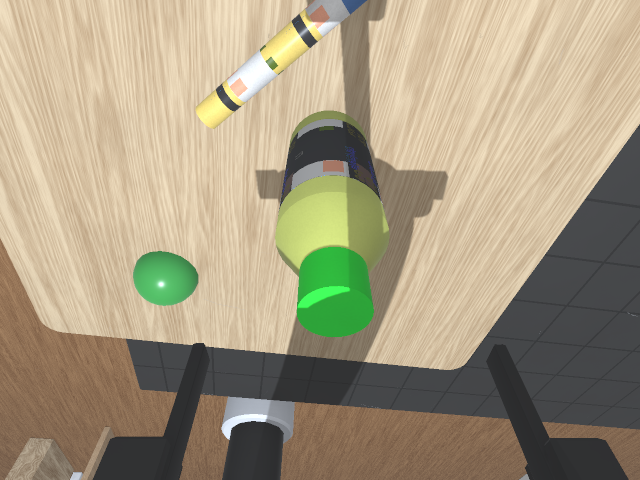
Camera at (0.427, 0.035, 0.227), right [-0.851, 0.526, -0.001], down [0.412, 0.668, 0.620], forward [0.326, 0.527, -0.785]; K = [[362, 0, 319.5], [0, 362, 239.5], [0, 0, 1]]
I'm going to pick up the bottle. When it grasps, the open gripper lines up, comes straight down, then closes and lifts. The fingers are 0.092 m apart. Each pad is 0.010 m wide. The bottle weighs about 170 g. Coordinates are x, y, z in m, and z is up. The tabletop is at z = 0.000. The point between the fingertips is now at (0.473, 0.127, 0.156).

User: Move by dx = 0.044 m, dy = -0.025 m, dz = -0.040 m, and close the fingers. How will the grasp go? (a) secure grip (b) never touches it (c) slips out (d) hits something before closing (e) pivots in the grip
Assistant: d

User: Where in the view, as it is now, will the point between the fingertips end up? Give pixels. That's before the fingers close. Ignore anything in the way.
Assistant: (221, 270)
